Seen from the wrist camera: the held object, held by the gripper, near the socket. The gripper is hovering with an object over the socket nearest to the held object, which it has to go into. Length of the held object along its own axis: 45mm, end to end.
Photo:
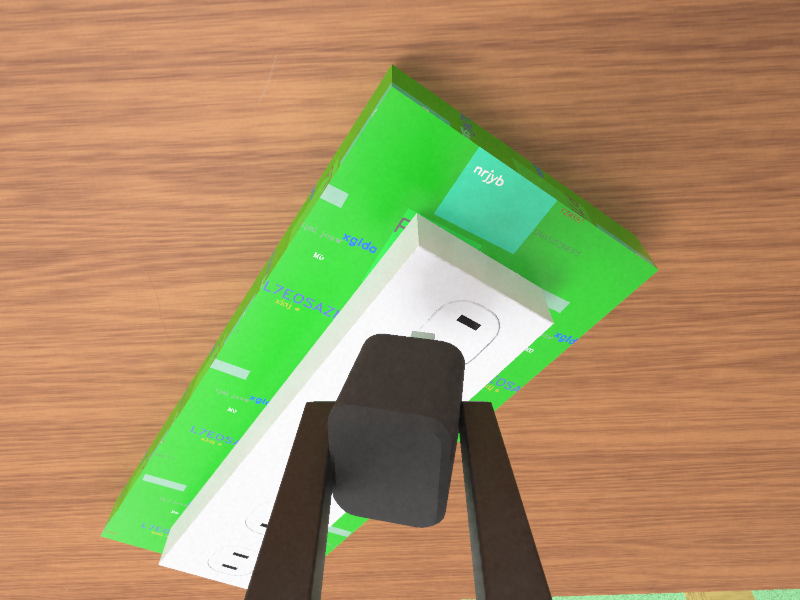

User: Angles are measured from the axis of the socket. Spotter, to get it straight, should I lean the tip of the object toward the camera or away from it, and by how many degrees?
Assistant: Toward the camera, 10°
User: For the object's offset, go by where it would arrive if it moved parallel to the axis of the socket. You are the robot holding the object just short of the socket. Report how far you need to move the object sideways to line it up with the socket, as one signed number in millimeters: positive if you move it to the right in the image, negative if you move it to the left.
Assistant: +10.2 mm
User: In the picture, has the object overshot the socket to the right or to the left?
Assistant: It has overshot to the left.
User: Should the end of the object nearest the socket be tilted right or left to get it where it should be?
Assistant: left
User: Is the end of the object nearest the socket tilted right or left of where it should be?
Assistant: right
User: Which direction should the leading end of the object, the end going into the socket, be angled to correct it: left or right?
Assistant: left
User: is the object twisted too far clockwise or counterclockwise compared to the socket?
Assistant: counterclockwise
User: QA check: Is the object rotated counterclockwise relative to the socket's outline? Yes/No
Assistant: Yes
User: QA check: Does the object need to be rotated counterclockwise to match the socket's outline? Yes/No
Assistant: No
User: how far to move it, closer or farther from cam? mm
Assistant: farther, 9.5 mm
